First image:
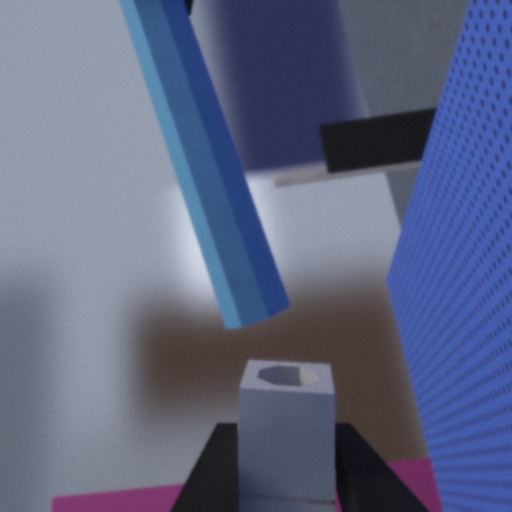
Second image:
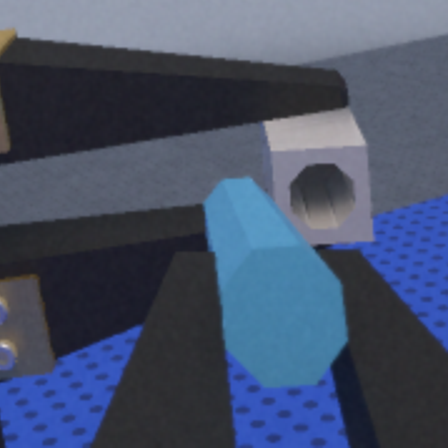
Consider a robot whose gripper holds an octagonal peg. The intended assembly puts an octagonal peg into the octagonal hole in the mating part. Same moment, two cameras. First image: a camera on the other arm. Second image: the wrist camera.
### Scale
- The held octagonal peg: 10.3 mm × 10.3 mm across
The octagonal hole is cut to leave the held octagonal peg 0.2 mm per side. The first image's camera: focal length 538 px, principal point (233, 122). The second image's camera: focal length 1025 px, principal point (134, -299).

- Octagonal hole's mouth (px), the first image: (287, 375)
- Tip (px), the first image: (258, 315)
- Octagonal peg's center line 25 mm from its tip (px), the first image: (207, 165)
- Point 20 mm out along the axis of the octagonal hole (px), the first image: (288, 260)
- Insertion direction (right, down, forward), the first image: [-0.02, 0.99, -0.13]
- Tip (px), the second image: (238, 215)
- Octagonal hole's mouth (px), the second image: (322, 196)
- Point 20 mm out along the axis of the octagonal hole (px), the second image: (344, 262)
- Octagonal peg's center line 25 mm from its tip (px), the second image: (249, 238)
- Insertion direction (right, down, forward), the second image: [0.02, 0.01, 1.00]
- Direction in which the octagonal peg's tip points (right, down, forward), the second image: [0.04, 0.35, 0.93]
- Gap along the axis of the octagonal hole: 13.2 mm
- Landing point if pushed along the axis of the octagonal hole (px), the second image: (232, 176)
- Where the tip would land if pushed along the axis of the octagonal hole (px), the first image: (257, 404)
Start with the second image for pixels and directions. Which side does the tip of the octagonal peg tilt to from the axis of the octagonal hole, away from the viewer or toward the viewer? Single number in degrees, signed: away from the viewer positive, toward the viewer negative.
20
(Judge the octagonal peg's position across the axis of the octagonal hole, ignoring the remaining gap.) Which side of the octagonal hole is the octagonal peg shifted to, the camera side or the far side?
The camera side, 6.6 mm.
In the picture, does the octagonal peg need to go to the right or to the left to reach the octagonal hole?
It needs to go to the right.
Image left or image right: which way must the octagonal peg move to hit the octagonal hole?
Image right
